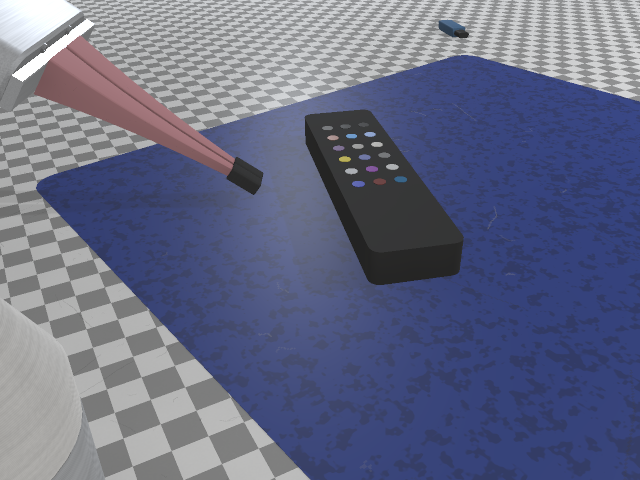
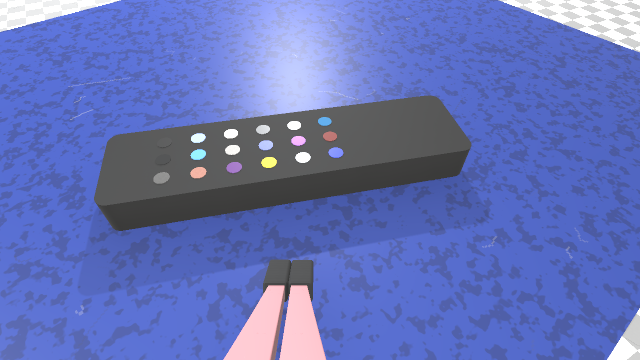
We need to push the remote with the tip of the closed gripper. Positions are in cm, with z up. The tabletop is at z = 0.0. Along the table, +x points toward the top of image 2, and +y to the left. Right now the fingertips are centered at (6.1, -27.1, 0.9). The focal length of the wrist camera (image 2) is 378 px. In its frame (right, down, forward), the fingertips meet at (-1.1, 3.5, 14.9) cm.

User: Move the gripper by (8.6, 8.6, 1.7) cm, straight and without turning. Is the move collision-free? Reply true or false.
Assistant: false

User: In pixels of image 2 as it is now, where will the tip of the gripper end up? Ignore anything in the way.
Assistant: (130, 100)

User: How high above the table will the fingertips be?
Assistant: 2.7 cm
